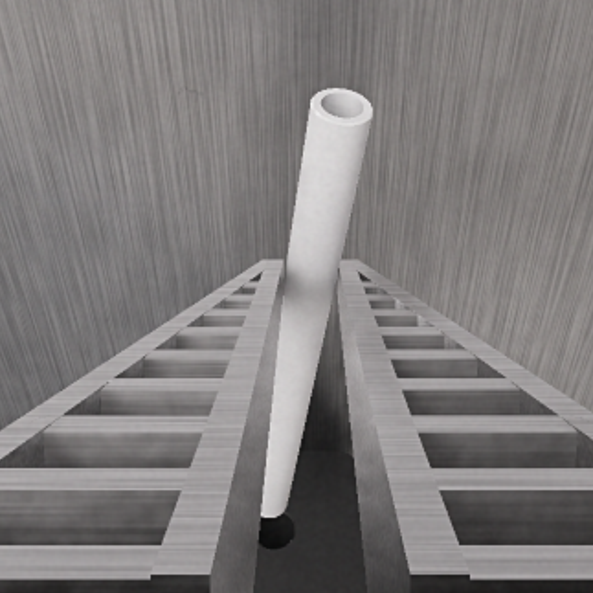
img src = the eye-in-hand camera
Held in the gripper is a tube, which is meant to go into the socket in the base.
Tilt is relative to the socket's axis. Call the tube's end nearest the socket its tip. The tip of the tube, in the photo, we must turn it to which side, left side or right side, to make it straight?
right
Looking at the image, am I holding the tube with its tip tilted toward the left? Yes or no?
Yes
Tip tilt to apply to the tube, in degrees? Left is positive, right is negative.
-7°
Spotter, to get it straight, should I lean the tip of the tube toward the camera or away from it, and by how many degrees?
Toward the camera, 5°
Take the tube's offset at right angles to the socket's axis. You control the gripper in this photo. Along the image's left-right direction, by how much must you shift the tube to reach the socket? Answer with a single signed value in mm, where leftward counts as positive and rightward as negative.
-1.0 mm
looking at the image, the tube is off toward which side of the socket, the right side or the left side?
the left side
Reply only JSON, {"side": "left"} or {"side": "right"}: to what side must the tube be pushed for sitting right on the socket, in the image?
{"side": "right"}
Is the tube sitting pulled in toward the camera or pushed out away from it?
Pulled in toward the camera, 2.5 mm.
